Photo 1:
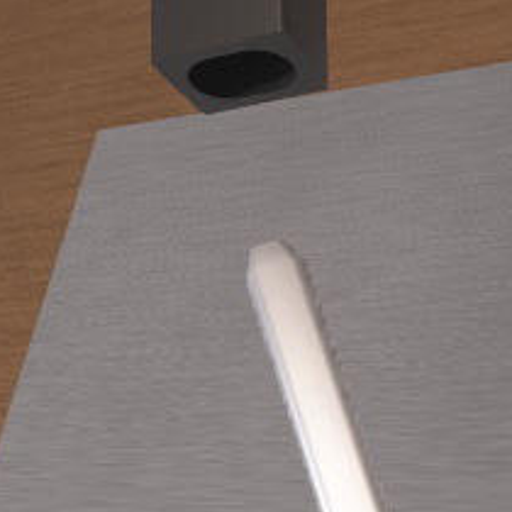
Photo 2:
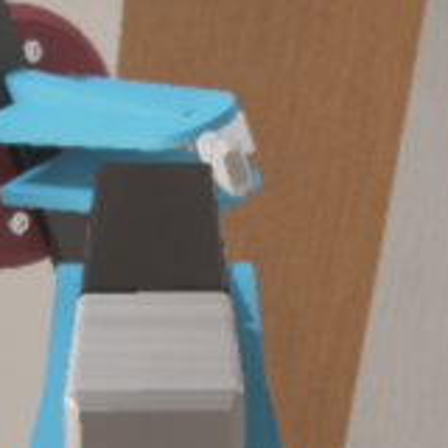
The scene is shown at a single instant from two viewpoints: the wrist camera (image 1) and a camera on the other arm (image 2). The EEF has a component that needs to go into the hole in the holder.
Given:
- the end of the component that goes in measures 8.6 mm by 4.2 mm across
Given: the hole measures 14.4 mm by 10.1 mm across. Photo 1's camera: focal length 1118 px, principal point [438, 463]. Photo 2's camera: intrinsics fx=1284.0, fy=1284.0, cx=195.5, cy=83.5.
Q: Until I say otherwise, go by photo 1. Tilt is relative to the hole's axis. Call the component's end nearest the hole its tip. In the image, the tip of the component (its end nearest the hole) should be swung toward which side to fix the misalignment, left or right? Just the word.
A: right

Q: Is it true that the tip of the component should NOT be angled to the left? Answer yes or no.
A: yes

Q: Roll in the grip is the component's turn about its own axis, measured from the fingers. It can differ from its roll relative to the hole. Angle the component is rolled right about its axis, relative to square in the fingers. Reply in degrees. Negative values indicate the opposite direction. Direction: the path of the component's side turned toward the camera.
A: -0.9

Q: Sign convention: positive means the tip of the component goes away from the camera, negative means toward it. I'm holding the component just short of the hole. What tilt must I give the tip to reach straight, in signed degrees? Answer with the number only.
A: -7.9

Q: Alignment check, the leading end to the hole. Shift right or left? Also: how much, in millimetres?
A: left, 3.1 mm

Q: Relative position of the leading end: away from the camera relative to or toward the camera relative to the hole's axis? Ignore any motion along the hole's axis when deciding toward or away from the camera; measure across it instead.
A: away

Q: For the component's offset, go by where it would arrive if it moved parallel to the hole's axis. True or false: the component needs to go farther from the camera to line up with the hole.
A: False

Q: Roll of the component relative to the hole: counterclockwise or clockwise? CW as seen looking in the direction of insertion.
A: clockwise

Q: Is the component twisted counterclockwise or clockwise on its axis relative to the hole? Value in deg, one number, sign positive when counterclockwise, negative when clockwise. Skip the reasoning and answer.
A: -17.9

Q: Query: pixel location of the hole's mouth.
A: [242, 75]

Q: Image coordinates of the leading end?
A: [268, 247]

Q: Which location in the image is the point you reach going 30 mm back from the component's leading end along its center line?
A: [333, 446]

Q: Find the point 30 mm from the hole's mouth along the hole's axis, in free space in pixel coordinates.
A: [244, 295]

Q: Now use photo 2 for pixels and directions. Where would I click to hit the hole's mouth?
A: [154, 234]

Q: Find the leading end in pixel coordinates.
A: [235, 168]

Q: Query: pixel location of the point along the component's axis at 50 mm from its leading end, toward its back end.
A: [215, 155]

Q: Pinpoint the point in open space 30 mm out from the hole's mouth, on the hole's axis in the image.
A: [154, 155]

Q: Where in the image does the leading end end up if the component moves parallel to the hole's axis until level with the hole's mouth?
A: [245, 219]

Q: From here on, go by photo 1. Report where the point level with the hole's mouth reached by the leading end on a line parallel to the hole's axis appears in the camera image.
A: [266, 118]
